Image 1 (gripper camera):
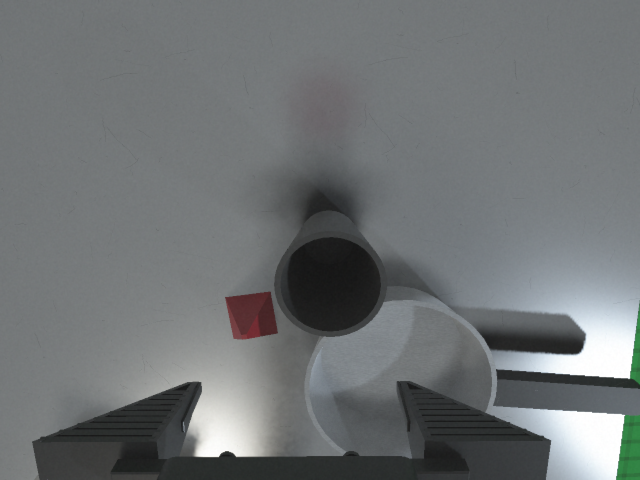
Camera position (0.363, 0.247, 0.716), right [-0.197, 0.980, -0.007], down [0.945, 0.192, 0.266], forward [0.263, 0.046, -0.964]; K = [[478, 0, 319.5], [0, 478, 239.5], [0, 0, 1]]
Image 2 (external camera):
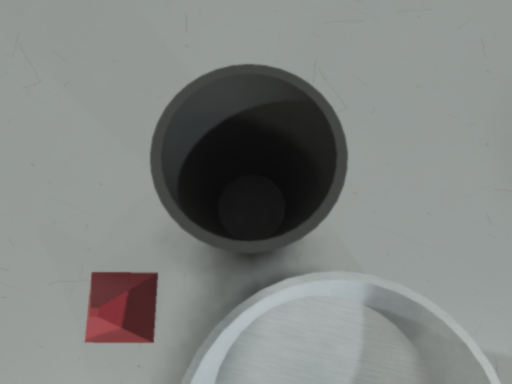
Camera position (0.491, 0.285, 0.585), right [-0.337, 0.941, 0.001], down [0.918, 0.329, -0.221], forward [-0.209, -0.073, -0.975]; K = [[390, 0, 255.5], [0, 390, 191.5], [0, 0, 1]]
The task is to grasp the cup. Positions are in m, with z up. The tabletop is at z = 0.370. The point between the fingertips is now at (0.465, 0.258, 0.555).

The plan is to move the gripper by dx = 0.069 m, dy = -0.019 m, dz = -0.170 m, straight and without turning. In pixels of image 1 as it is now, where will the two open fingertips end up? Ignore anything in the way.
(220, 334) and (318, 334)

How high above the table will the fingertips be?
0.016 m

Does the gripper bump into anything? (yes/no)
yes
